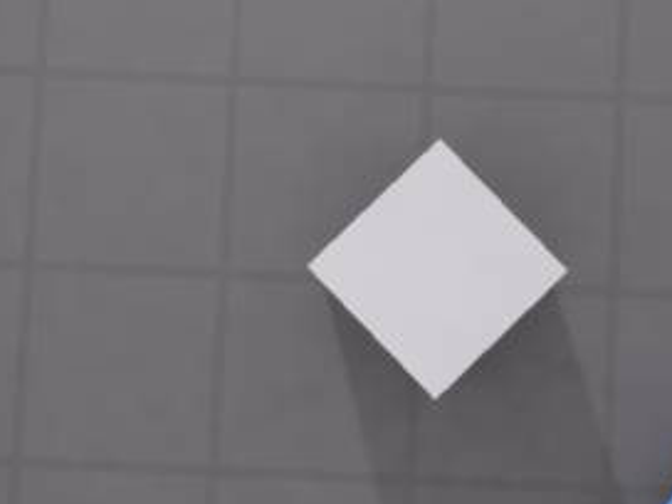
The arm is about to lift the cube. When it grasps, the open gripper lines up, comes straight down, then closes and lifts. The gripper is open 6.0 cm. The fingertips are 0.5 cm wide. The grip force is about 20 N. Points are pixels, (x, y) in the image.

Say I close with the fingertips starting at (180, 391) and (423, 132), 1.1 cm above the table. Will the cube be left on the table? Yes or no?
Yes
